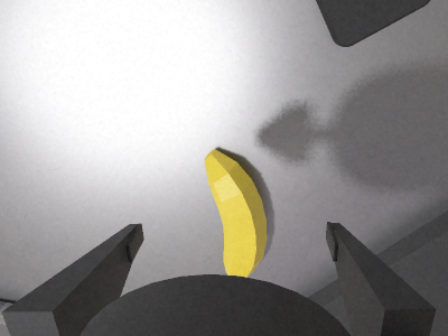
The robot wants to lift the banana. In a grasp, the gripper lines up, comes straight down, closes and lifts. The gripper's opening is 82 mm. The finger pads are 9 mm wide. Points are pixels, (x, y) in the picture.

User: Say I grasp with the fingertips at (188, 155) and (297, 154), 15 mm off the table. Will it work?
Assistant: No.
